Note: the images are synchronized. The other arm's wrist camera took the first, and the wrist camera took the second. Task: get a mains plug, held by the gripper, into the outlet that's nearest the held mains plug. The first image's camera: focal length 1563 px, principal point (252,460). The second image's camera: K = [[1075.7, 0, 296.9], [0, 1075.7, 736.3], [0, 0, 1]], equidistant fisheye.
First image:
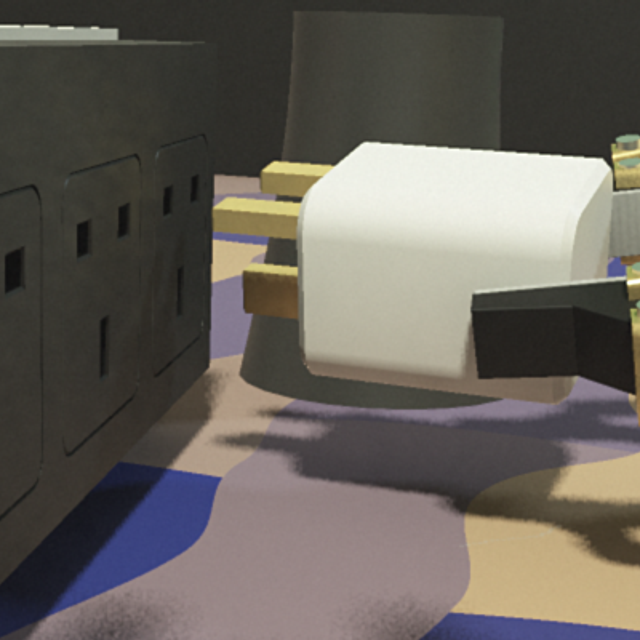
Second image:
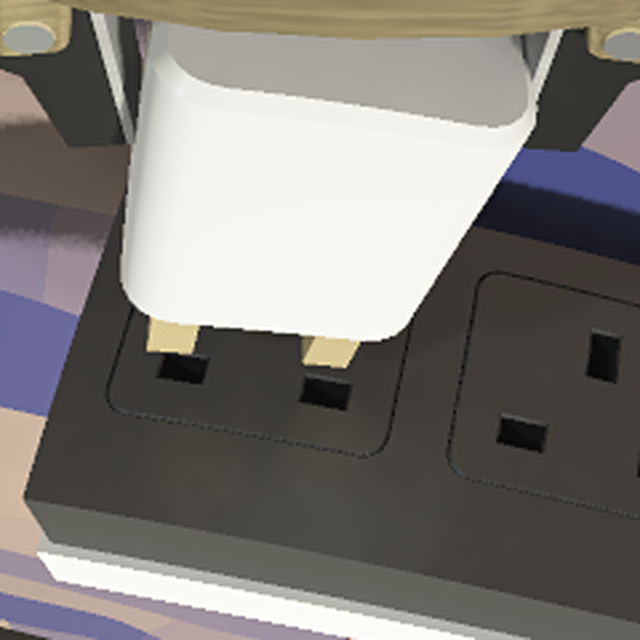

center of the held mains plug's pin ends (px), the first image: (244,247)
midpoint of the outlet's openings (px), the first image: (181,250)
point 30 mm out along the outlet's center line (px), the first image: (351,259)
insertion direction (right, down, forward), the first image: [-0.99, -0.07, 0.15]
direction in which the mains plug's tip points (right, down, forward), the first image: [-0.93, -0.14, 0.34]
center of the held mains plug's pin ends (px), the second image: (248,290)
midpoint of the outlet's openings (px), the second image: (267,326)
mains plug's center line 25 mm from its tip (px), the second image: (282,192)
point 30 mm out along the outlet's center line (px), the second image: (261,210)
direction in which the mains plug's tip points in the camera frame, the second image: [-0.20, 0.13, 0.97]
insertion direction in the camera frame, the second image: [0.00, 0.16, 0.99]
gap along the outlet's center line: 11 mm
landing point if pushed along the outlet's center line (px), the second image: (251,328)
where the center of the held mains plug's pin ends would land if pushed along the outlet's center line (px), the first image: (184,244)
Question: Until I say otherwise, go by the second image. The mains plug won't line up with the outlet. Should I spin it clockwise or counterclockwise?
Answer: Spin it 12° clockwise.
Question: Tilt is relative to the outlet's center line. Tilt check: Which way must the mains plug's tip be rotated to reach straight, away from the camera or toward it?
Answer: The tip must be rotated 3° toward the camera.
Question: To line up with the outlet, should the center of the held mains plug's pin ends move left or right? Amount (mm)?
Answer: right, 2 mm
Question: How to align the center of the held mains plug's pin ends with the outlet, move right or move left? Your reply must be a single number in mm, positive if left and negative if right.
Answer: -2
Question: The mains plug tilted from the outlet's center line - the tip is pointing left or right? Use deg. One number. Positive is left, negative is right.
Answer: 12
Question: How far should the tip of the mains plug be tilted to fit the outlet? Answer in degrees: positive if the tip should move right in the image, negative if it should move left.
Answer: +12°
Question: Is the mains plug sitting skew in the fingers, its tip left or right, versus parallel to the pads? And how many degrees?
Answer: left, 12°
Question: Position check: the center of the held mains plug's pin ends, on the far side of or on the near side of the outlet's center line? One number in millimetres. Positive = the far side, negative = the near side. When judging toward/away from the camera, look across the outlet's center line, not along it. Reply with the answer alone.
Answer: 0
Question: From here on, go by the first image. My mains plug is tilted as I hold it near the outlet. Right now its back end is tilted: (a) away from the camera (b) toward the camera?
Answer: b
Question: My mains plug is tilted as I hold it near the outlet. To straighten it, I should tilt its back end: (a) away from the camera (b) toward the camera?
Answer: a
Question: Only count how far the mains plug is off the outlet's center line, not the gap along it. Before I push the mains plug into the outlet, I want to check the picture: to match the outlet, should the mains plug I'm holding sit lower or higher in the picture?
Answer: lower
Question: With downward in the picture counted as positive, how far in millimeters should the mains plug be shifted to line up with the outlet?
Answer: +1 mm
